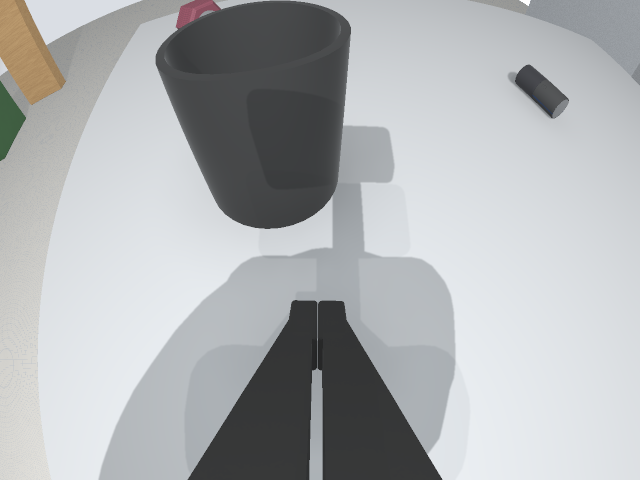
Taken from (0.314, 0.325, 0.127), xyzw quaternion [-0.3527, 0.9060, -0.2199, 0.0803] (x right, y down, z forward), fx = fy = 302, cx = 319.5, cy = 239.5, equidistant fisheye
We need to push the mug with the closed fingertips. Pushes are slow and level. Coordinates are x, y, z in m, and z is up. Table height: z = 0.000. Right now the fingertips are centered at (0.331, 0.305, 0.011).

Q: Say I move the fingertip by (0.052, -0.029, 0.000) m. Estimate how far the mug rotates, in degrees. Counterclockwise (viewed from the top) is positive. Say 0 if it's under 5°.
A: 0
